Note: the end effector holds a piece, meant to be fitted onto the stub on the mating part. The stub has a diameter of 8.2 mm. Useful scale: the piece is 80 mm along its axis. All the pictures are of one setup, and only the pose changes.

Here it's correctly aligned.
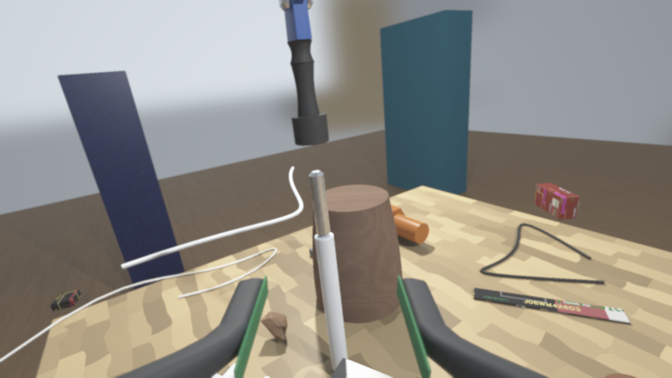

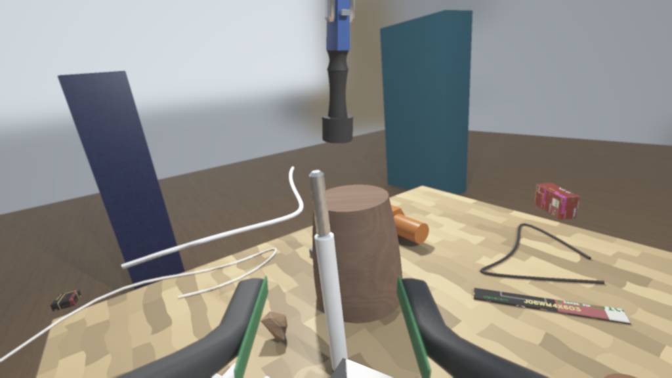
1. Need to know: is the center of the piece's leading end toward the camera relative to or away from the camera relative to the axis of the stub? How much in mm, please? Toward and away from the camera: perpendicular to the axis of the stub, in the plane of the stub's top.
Away, 22.3 mm

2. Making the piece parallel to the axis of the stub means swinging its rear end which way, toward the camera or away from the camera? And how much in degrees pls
Away, 5°

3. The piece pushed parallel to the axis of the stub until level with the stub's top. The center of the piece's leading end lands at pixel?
x=339, y=159

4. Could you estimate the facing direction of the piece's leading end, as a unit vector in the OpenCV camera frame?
[0.00, 0.91, 0.41]

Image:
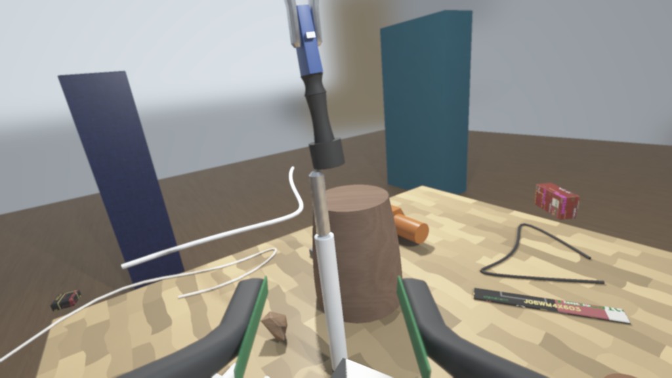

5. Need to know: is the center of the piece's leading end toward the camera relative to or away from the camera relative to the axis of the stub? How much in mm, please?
Away, 5.6 mm

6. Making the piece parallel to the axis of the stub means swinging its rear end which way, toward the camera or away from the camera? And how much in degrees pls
Toward, 4°

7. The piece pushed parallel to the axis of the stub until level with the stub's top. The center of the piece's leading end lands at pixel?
x=329, y=167

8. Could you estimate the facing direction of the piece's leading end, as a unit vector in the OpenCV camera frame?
[0.18, 0.95, 0.27]

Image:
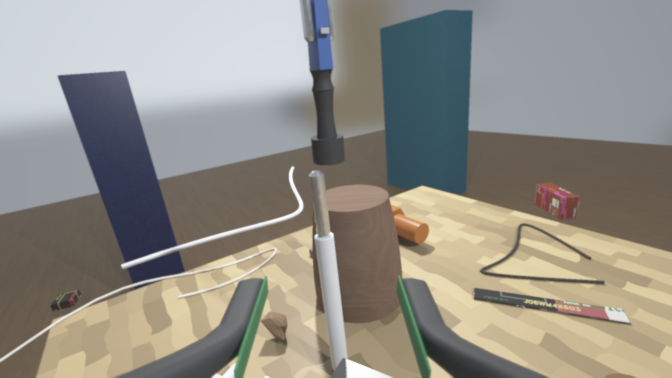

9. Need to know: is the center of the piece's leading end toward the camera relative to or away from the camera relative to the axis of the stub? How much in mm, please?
Away, 9.5 mm

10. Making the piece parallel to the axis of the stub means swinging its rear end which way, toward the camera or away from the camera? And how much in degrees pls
Away, 2°

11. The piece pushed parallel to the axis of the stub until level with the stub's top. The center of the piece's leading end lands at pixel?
x=329, y=165

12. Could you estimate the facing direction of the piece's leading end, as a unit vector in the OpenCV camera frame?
[0.08, 0.93, 0.36]

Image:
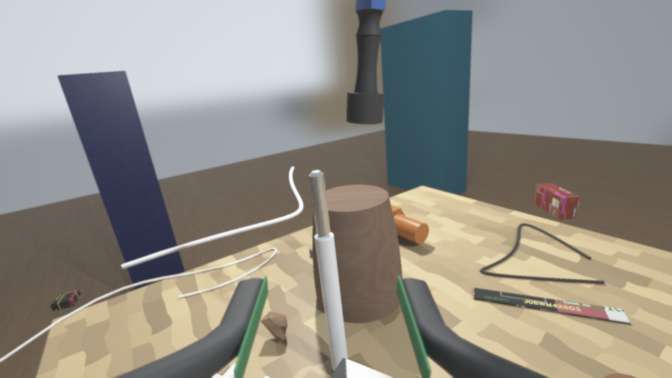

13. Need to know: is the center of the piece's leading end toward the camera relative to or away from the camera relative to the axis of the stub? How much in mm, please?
Toward, 5.1 mm

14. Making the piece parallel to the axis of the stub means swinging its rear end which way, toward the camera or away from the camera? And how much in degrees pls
Away, 1°

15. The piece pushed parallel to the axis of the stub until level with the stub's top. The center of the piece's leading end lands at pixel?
x=367, y=168

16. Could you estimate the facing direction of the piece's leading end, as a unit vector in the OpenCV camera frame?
[-0.02, 0.94, 0.35]

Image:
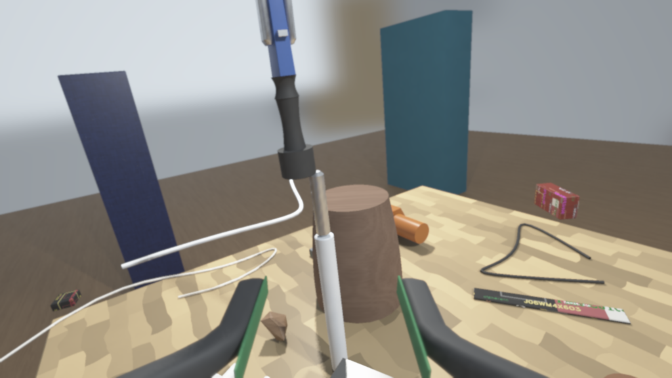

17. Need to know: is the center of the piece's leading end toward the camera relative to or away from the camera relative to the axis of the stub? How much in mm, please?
Toward, 6.0 mm

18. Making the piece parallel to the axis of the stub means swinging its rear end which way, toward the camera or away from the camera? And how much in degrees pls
Away, 1°

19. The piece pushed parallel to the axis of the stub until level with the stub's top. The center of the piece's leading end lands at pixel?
x=299, y=176

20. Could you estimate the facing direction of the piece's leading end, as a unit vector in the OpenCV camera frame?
[0.11, 0.93, 0.35]

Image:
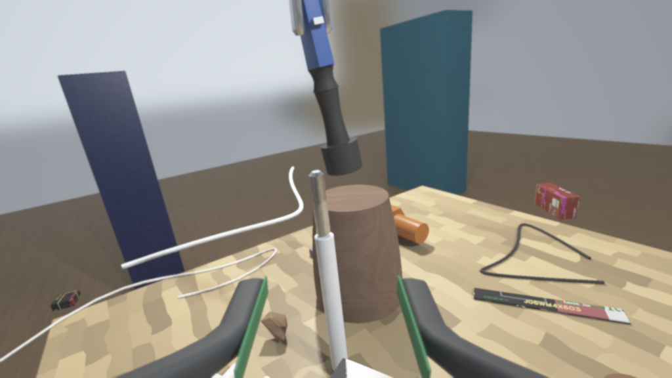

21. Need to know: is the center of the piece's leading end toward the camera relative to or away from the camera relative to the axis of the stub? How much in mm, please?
Toward, 14.7 mm

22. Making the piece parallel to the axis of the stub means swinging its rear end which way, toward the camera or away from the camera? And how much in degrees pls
Away, 1°

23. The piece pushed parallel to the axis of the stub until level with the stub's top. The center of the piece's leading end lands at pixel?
x=345, y=175

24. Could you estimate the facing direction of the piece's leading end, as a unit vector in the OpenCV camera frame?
[0.23, 0.91, 0.34]

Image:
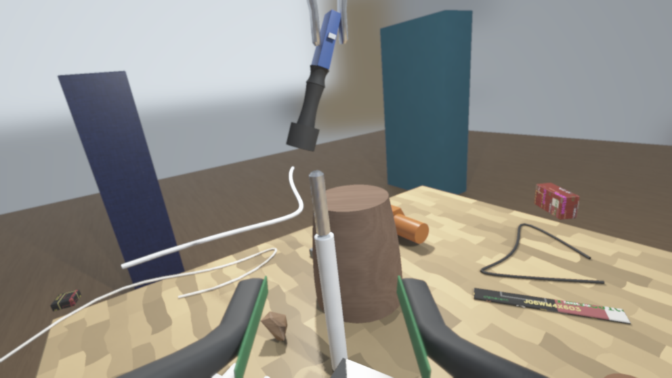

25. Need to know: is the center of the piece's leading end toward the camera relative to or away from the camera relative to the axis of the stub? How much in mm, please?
Away, 29.5 mm

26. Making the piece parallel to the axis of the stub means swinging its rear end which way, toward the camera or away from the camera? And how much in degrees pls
Toward, 8°

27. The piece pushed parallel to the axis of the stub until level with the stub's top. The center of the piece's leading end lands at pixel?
x=301, y=161

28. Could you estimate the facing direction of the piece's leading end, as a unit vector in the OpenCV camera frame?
[-0.26, 0.95, 0.15]
